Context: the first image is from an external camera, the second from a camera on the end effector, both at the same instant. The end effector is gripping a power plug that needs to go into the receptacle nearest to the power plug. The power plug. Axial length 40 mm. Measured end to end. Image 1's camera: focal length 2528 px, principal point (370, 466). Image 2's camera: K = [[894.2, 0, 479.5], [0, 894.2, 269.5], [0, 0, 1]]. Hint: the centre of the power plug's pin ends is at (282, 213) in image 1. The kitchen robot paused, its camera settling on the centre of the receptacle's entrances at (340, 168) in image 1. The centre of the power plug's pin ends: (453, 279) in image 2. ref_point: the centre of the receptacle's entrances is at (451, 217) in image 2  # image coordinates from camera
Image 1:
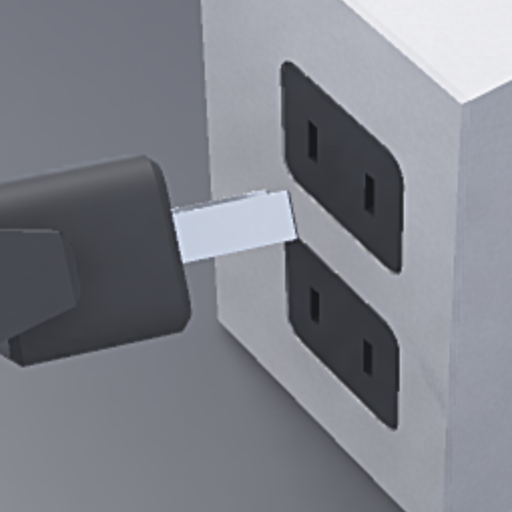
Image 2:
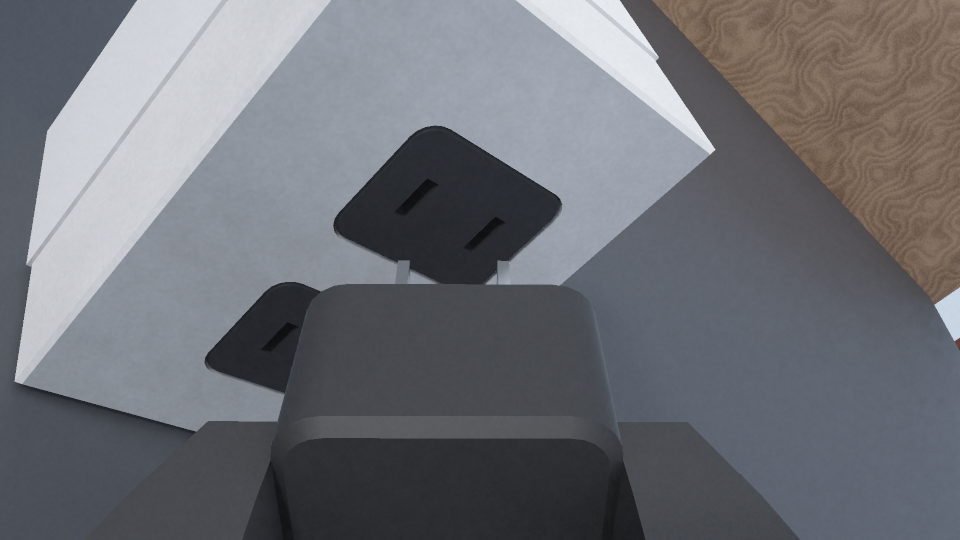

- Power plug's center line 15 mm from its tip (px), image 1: (172, 236)
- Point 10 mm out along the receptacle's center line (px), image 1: (279, 199)
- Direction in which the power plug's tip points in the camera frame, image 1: [0.95, -0.22, 0.22]
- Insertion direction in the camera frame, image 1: [0.80, -0.45, 0.39]
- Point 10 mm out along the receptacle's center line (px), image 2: (467, 268)
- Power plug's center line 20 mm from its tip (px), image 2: (451, 378)
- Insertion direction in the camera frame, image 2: [-0.23, -0.70, 0.68]
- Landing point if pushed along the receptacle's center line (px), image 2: (438, 230)
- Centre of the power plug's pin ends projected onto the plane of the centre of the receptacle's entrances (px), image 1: (341, 183)

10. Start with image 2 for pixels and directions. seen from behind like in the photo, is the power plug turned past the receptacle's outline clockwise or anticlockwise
anticlockwise

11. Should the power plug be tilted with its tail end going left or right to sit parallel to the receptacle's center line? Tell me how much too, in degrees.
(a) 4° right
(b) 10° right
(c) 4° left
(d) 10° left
b

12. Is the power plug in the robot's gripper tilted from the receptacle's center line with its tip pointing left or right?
Right

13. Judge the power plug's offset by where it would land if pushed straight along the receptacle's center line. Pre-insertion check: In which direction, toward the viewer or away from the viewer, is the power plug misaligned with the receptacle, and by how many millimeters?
Away from the viewer, 1.6 mm

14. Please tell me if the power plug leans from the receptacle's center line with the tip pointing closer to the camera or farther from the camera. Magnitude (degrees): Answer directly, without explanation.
16° farther

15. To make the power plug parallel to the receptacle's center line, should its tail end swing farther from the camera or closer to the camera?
Farther

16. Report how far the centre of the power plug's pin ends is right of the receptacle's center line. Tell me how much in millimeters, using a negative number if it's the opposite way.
-2.1

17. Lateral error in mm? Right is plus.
-2.1 mm
